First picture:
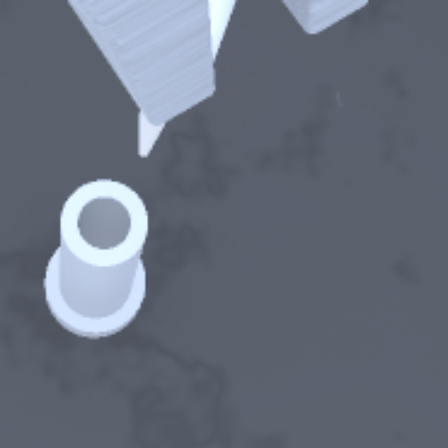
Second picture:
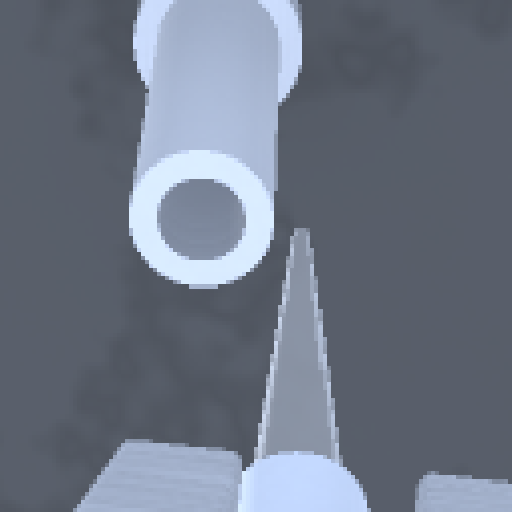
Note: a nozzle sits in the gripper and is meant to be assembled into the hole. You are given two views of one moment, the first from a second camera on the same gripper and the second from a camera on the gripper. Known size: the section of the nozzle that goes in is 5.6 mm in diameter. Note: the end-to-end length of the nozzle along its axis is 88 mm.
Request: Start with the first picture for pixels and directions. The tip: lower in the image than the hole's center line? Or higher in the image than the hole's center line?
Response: Higher
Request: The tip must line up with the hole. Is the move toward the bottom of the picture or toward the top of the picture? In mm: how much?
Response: Down, 6.5 mm
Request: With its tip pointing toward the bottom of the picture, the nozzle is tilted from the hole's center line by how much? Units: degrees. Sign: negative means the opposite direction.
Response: -1
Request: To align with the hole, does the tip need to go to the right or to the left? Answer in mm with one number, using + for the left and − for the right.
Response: 4.2
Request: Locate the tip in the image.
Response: (143, 152)
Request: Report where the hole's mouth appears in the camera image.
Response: (104, 222)
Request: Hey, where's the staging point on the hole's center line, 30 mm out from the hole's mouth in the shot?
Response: (113, 158)
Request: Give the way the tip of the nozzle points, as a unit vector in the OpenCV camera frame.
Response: [-0.09, 0.33, 0.94]
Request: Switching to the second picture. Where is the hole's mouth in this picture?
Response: (201, 219)
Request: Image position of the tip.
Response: (301, 234)
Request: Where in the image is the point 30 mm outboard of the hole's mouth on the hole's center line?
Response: (183, 404)
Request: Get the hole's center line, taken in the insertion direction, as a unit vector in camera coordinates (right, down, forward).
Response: [-0.05, -0.51, 0.86]
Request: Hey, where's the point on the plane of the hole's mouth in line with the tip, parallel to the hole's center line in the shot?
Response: (301, 186)
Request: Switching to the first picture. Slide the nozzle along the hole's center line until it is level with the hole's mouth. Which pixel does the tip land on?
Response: (139, 171)
